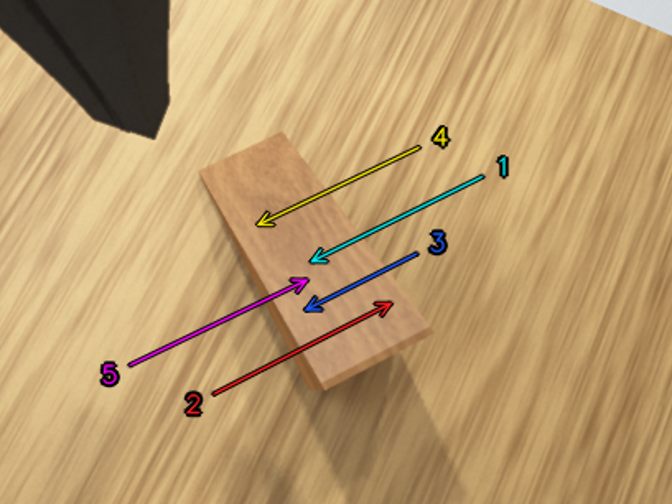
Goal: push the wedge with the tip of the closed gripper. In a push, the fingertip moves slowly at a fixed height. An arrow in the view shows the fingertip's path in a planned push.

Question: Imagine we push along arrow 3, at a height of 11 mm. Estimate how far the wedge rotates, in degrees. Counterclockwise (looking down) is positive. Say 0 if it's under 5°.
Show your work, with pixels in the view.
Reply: The push goes from [416, 253] to [306, 309].
In the view, it goes mostly left.
The center of mass is at [315, 280].
The push's line passes below the center of mass.
Pushing left, below the center of mass, turns it clockwise.
Answer: -31
